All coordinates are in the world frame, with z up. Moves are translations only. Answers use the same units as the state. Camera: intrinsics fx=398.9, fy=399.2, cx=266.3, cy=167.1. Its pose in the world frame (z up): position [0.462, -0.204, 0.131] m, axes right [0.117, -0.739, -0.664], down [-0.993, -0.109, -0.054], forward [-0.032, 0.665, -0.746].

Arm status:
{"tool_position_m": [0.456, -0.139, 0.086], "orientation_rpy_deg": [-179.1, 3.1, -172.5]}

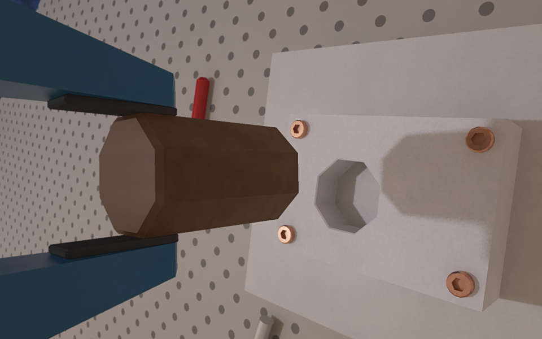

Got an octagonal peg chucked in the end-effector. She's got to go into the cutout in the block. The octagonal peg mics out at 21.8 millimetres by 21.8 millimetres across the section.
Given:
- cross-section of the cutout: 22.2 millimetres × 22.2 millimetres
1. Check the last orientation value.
[-179.1, 3.1, -172.5]

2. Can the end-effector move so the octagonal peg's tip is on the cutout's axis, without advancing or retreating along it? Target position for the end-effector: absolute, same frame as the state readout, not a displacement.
[0.451, -0.140, 0.086]
